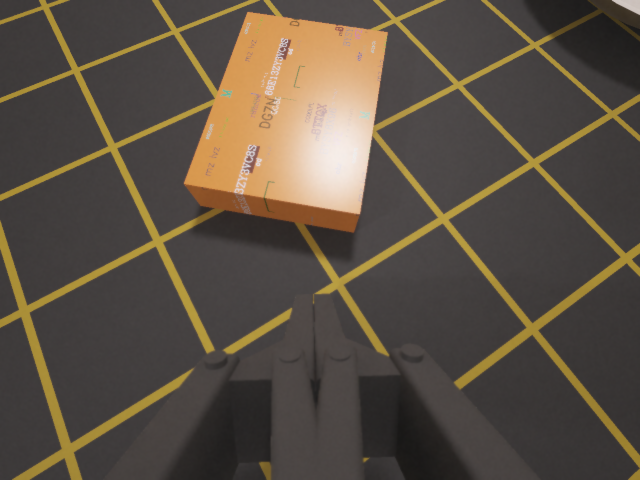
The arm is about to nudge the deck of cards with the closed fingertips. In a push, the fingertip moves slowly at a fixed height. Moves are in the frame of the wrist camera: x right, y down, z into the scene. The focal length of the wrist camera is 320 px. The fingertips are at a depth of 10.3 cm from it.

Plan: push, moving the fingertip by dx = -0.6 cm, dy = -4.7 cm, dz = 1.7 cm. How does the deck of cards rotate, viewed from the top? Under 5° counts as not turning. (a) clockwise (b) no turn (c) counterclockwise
b
